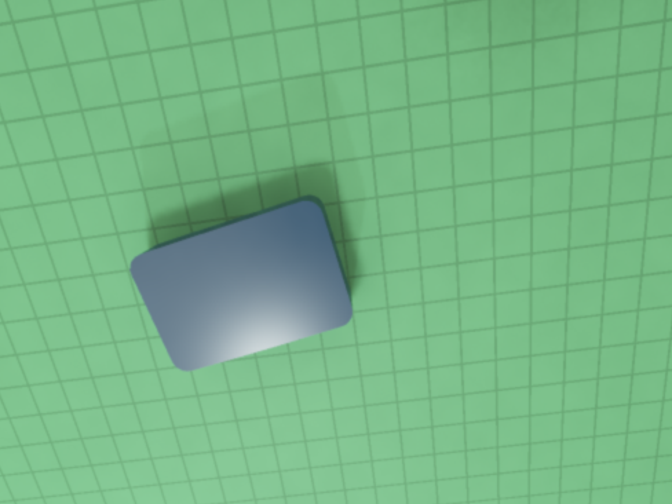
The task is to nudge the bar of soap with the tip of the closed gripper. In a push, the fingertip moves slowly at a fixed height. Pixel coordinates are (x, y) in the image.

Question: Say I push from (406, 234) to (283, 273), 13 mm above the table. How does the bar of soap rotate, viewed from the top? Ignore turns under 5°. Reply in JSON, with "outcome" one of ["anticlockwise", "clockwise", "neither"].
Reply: {"outcome": "neither"}
